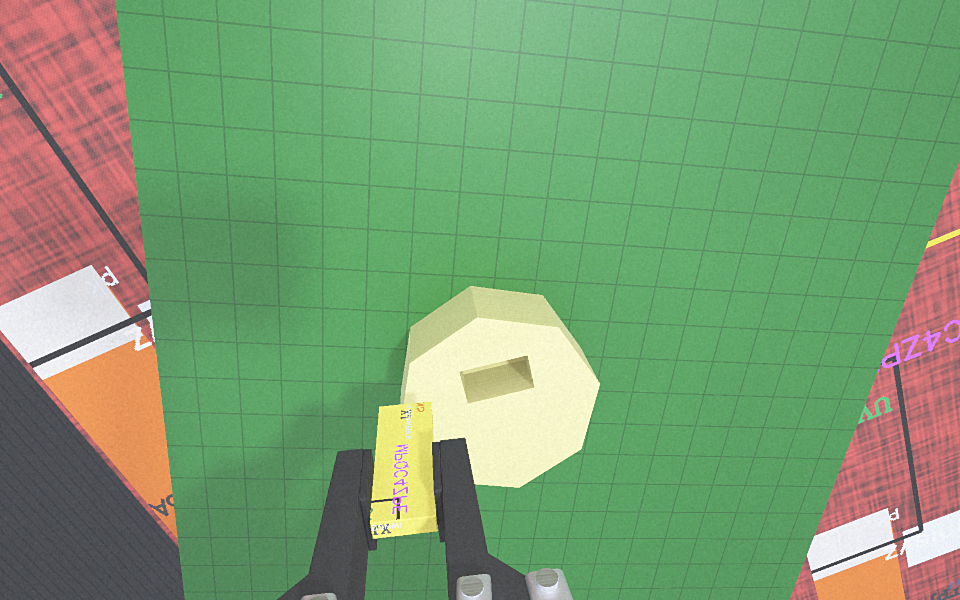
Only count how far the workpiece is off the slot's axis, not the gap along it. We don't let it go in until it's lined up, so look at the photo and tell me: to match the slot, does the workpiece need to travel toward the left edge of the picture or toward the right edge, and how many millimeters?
Toward the right edge, 30.9 mm
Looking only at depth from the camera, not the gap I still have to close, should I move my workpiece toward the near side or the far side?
Toward the far side.
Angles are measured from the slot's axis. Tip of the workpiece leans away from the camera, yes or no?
No
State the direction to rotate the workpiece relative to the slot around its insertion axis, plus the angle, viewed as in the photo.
counterclockwise, 8.7°
